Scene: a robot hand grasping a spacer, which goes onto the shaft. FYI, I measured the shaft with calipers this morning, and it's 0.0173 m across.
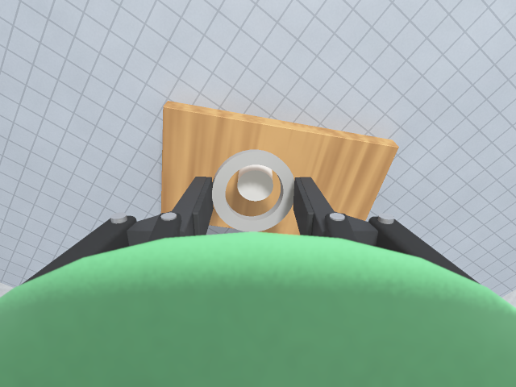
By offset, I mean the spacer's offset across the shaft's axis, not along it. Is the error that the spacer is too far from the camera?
No
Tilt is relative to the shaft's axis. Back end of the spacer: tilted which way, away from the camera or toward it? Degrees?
Toward the camera, 14°
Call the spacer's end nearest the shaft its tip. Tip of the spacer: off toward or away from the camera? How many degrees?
Away, 14°
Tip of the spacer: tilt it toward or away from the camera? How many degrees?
Toward, 14°
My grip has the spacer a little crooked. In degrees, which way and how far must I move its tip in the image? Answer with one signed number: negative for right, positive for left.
-10°
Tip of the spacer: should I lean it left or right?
Right.
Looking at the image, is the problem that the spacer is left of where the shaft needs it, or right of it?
It's left of it.
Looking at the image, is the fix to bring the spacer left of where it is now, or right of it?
The fix is to bring it right.
